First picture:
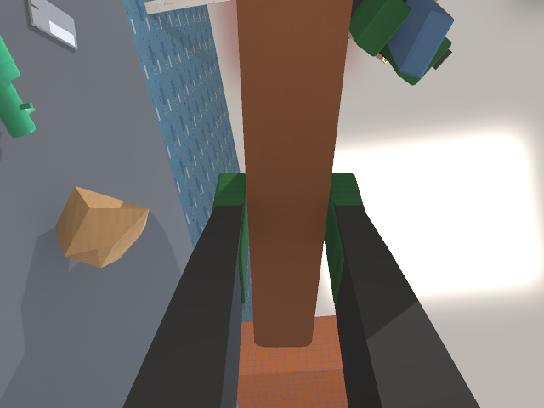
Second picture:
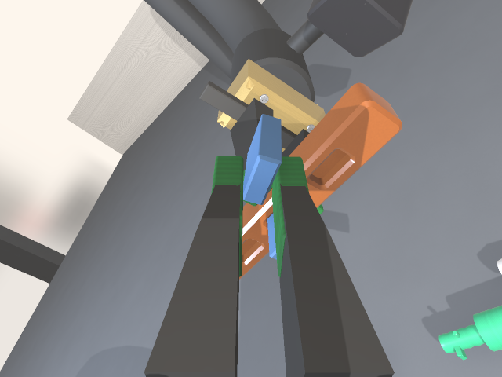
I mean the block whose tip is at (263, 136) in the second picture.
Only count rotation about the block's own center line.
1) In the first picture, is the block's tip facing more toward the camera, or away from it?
Toward

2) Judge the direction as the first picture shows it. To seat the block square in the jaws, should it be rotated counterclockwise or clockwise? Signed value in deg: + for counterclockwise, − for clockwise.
-16
